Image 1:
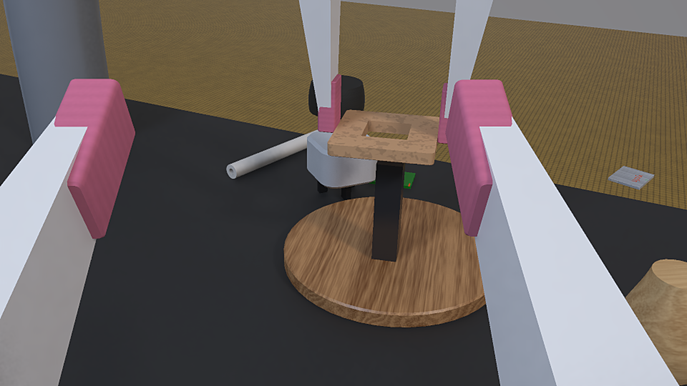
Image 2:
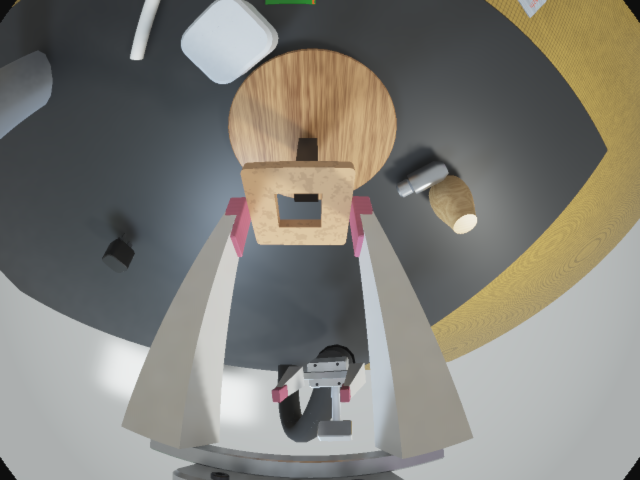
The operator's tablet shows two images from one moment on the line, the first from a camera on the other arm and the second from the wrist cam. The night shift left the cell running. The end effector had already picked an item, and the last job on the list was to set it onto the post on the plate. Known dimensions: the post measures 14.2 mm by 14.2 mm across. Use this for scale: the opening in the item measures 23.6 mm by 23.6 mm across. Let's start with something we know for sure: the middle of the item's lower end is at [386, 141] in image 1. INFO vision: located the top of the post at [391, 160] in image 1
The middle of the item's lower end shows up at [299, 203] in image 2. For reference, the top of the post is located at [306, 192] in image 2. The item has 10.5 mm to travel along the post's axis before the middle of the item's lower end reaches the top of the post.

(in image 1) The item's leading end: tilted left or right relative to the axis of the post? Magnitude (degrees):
Right, 0.4°
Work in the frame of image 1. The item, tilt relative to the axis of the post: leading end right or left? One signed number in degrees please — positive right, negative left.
0.4
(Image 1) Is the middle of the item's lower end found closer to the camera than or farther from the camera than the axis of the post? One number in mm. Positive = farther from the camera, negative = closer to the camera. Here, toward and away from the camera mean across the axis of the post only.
0.8
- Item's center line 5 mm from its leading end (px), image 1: [386, 132]
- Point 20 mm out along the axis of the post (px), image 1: [393, 125]
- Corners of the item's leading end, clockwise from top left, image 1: [346, 120], [440, 127], [433, 165], [326, 155]
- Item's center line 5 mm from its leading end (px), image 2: [299, 209]
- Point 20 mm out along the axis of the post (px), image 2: [305, 216]
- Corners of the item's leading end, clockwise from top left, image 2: [242, 162], [354, 161], [344, 237], [259, 236]
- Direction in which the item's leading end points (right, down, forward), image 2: [-0.01, -0.75, 0.66]
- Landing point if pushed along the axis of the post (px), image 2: [300, 191]
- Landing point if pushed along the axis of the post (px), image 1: [385, 159]
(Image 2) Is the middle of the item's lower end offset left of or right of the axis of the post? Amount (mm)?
Left, 3.2 mm
